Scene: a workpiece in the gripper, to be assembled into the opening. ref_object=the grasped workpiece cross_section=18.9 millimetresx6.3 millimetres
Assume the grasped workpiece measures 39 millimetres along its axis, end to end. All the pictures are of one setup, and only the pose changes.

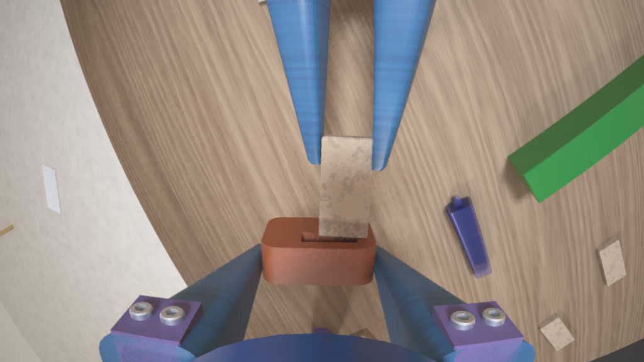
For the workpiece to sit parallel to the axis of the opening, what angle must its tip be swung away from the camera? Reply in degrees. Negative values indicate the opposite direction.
0

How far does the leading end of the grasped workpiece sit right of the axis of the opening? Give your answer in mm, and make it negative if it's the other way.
5

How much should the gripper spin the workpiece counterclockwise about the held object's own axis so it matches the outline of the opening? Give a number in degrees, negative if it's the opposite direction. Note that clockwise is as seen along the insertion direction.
4

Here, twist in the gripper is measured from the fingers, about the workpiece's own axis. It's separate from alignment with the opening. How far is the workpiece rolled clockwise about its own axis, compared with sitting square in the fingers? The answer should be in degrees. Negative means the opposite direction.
-16

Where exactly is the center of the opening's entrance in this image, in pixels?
(329, 237)

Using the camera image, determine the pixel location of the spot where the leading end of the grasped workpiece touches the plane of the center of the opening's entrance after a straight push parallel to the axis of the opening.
(342, 237)

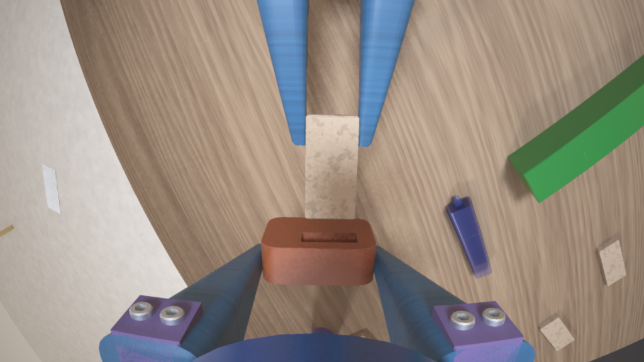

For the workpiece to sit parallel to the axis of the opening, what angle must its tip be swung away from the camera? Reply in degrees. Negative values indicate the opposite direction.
0

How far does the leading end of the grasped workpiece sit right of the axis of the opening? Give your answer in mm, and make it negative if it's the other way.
0

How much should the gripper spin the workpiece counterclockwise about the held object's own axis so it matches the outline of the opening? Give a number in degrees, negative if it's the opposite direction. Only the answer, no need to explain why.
0

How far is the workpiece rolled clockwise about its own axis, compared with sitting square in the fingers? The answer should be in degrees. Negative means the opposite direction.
0

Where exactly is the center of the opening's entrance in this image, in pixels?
(329, 237)

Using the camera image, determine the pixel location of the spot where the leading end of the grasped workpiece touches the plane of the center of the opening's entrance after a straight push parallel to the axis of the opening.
(329, 237)

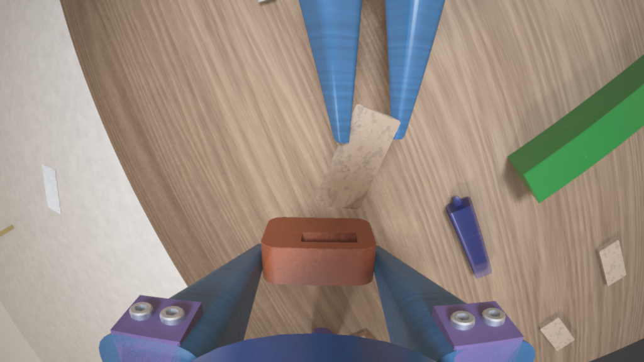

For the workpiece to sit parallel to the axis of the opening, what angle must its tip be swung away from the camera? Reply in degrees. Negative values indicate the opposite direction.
-3

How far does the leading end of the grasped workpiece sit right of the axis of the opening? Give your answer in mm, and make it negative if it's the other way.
3

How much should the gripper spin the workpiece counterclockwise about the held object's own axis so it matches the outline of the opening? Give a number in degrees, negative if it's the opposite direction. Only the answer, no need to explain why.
-36

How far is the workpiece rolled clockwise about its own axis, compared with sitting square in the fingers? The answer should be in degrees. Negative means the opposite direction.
-4

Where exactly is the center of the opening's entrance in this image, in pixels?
(329, 237)

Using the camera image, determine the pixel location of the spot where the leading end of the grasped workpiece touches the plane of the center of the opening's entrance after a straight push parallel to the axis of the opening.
(336, 234)

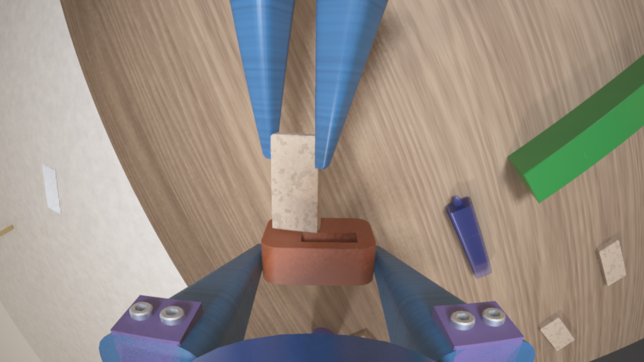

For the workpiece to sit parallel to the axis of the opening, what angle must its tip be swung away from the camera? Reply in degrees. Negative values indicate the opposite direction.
0

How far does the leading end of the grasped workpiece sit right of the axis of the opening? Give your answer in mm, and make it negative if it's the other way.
-13

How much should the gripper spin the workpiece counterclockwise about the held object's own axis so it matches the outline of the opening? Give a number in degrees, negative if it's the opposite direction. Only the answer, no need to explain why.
13

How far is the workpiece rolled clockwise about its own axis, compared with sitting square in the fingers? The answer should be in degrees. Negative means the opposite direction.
-17

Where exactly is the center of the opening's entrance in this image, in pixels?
(329, 237)

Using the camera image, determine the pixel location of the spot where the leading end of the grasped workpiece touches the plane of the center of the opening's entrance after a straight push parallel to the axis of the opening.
(296, 230)

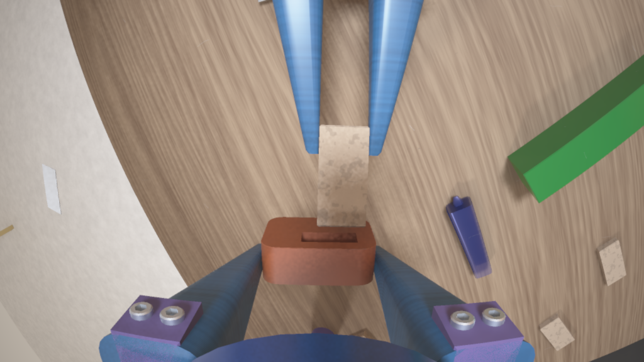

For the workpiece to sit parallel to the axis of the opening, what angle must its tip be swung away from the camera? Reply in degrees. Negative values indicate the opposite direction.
9

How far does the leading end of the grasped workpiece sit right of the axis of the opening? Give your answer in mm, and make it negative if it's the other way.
4

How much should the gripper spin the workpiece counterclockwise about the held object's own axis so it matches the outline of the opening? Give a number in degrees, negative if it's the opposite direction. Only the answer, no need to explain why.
0

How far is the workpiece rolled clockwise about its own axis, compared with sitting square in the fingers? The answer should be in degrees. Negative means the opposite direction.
0

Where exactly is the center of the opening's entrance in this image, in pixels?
(329, 237)

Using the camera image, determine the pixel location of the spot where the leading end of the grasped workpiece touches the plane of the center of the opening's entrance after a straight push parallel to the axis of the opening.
(340, 235)

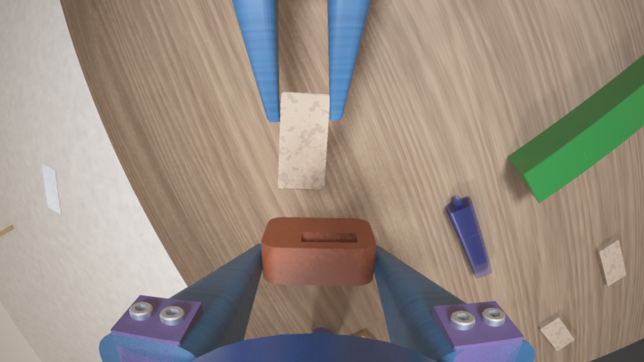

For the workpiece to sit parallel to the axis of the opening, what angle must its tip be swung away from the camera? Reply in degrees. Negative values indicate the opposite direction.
0

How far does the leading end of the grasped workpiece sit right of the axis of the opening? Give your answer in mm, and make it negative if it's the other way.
-12

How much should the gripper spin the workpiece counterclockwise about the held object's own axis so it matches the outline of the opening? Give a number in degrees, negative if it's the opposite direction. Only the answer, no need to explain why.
-7

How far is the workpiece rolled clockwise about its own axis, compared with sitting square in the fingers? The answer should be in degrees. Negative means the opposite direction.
-7

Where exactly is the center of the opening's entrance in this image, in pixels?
(329, 237)

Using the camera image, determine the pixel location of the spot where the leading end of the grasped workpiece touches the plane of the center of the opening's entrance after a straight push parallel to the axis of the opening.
(300, 224)

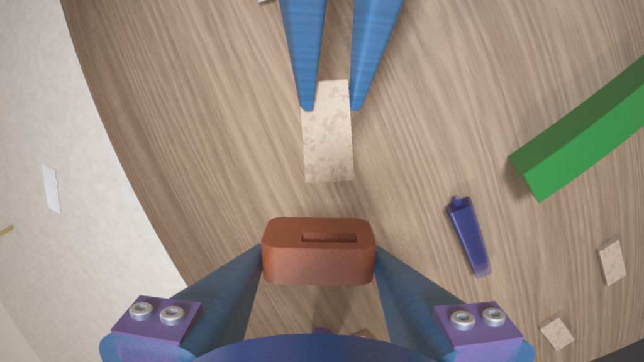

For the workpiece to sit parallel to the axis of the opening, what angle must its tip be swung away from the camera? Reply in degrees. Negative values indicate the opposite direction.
11

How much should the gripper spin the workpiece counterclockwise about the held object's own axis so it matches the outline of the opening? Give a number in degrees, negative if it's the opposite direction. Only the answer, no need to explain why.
7

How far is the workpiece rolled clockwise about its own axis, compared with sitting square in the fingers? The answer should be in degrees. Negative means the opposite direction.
28

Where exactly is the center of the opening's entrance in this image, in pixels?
(329, 237)

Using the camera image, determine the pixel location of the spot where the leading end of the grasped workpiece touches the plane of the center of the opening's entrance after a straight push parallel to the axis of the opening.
(329, 232)

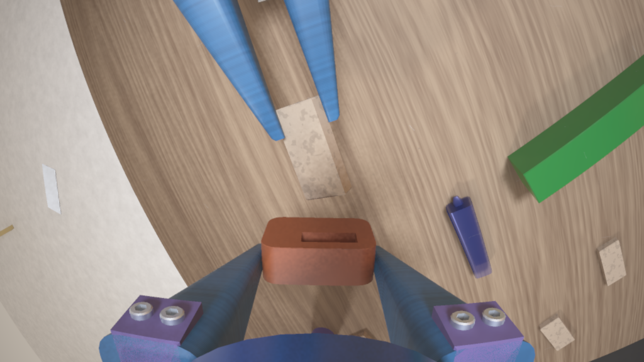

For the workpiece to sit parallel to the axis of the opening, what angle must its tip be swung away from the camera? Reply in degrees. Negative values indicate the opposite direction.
-1

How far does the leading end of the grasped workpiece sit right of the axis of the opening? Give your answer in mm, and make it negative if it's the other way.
-1

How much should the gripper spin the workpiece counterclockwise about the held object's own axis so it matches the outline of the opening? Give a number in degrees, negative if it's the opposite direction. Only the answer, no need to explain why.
30

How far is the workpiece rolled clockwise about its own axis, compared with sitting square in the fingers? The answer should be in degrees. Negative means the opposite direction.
28

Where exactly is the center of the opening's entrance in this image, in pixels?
(329, 237)

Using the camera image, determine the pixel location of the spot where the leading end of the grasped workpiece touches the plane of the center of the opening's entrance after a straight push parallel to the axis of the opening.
(328, 228)
